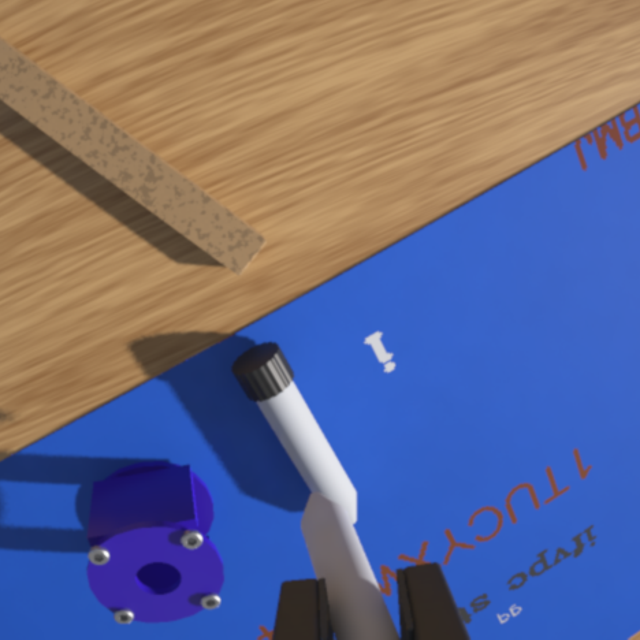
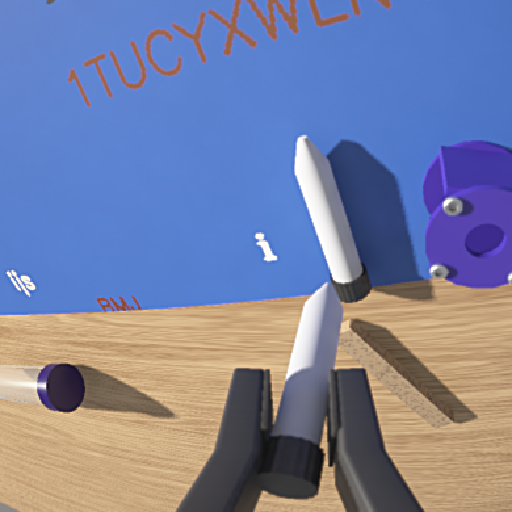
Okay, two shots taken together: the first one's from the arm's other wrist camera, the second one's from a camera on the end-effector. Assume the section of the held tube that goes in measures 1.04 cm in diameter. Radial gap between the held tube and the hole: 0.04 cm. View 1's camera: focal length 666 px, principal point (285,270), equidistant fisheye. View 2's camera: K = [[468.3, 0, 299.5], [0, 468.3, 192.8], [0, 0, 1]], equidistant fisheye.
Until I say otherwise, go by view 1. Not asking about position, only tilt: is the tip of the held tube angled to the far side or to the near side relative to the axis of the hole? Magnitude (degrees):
0 deg
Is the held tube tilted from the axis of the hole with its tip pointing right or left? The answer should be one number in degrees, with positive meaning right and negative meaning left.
1
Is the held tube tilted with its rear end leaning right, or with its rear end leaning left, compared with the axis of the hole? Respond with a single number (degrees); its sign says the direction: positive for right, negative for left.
-1
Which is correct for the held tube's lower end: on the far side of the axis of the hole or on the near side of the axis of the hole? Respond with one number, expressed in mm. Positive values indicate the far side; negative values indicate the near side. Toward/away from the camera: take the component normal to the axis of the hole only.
-19.8
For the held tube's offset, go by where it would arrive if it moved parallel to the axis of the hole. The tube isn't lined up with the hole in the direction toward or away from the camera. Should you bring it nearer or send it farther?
Farther
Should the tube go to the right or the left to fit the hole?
It should go to the left.
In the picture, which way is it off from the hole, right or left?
right
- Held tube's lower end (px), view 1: (315,496)
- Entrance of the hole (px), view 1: (158,578)
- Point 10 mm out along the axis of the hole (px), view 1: (159,607)
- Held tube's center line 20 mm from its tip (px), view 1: (336,552)
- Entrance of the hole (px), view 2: (485,241)
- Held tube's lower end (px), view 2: (328,286)
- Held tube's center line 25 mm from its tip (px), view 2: (314,355)
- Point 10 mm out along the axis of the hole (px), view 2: (490,265)
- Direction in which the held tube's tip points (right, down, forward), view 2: [0.18, -0.51, 0.84]
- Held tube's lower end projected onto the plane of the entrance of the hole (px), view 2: (330,277)
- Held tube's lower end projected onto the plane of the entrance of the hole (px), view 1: (311,487)
